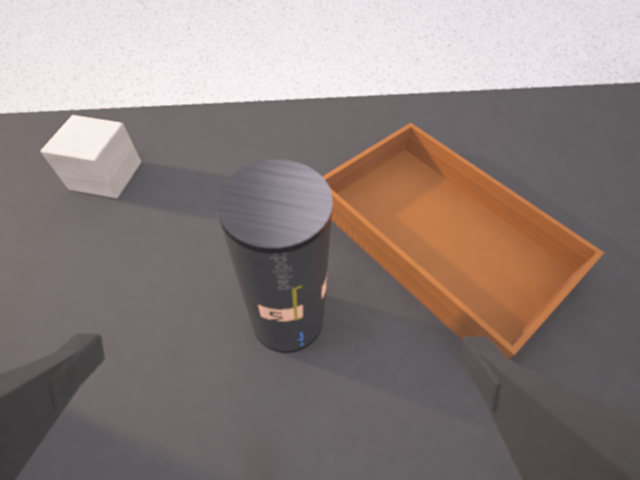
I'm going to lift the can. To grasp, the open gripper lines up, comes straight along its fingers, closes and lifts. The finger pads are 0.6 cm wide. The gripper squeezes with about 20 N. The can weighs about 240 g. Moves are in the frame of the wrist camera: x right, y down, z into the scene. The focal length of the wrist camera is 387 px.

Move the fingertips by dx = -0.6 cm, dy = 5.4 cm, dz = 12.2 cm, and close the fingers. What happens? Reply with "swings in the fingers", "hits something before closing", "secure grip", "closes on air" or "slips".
closes on air

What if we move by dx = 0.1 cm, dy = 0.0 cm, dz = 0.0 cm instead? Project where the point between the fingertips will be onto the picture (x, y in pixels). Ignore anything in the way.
[288, 348]
